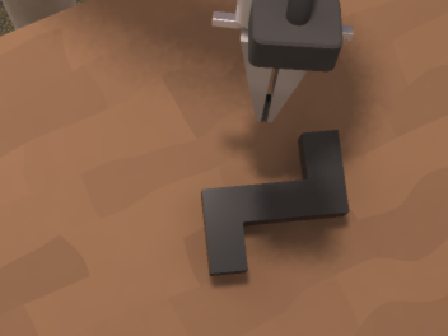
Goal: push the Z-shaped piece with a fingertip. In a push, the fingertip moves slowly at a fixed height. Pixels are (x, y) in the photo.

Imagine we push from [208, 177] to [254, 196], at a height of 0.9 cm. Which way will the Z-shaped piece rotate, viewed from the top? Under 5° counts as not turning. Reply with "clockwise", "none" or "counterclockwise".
counterclockwise
